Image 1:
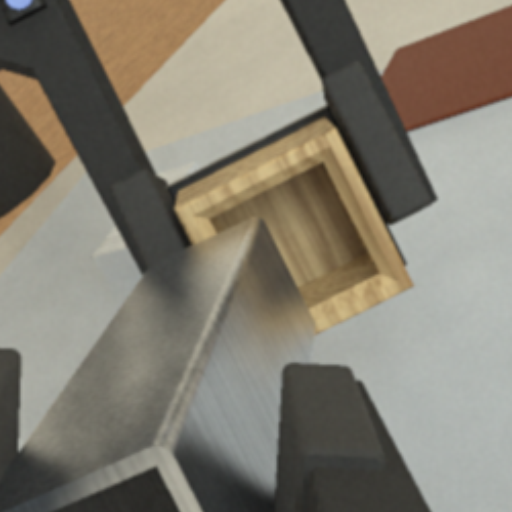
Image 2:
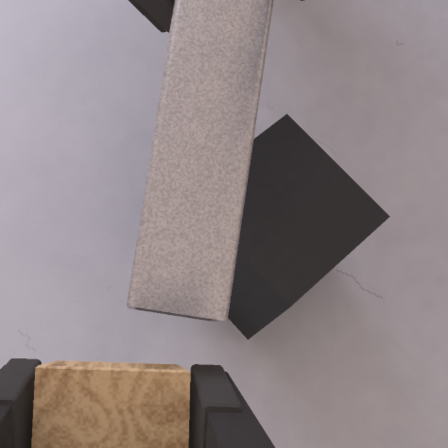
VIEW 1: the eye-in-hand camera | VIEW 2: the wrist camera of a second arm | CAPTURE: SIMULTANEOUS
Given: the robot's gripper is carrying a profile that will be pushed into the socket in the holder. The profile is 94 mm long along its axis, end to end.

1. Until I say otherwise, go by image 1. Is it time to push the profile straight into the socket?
Not yet. Swing the profile's rear end 7° right and 2° toward the top of the picture, pivoting on its tip. Move the profile 10.4 mm right and 5.8 mm toward the top of the picture. Then slide it straight in.

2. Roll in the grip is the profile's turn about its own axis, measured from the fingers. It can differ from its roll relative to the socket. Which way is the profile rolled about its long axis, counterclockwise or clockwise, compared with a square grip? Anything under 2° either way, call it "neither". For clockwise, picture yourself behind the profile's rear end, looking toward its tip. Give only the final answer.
Counterclockwise

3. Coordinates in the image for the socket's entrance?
(295, 248)

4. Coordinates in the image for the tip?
(231, 299)

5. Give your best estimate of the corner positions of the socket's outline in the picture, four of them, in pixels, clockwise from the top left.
(208, 220), (324, 162), (381, 276), (266, 333)

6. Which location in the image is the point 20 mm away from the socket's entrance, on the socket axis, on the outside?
(304, 274)

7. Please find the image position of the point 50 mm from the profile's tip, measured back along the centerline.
(185, 411)

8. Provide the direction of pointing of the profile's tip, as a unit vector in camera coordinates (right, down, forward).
[0.11, -0.17, 0.98]

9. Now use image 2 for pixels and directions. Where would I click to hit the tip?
(174, 314)

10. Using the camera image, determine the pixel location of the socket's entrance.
(115, 364)

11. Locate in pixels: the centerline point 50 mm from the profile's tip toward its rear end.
(209, 86)

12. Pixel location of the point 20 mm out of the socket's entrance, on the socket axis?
(119, 269)

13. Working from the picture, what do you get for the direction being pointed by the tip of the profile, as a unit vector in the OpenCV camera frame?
[-0.15, 0.99, -0.07]

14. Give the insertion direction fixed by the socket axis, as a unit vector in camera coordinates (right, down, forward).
[-0.03, 0.99, -0.09]

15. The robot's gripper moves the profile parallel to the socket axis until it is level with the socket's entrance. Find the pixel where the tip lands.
(172, 366)

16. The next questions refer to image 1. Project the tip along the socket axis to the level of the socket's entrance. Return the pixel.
(230, 284)

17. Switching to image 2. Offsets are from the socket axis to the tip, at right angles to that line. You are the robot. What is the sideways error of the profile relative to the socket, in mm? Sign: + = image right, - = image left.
+11.9 mm

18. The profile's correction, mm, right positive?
-11.9 mm

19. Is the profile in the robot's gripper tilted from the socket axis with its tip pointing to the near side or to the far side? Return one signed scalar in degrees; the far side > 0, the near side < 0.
1
